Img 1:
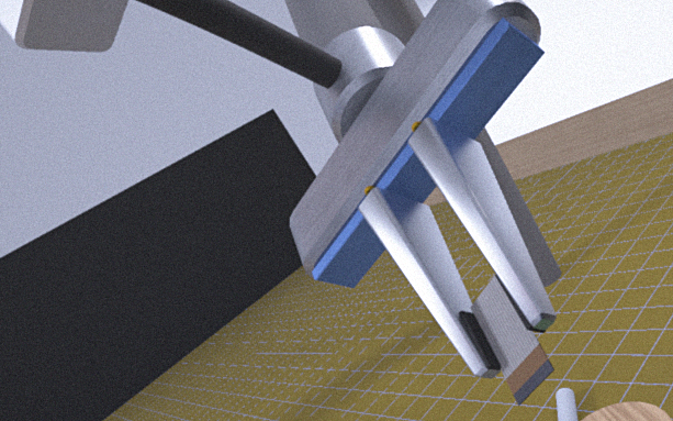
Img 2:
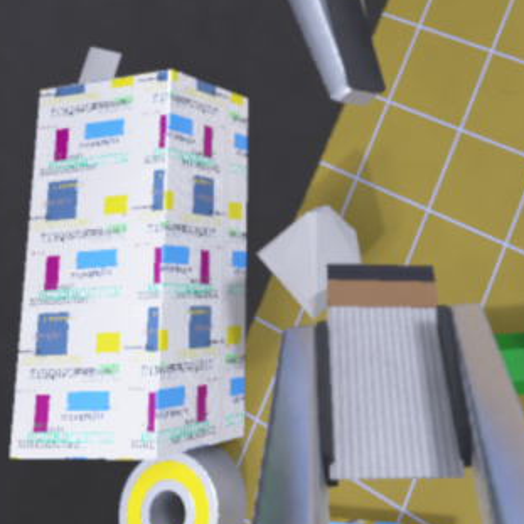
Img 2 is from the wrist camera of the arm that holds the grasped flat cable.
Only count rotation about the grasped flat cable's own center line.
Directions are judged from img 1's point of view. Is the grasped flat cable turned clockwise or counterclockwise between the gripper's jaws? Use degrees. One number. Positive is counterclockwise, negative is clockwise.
10.8

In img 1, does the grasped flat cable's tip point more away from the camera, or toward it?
Toward

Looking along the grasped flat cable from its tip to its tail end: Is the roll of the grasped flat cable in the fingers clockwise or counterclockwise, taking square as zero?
Counterclockwise

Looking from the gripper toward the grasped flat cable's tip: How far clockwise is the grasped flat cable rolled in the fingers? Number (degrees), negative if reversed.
10.8
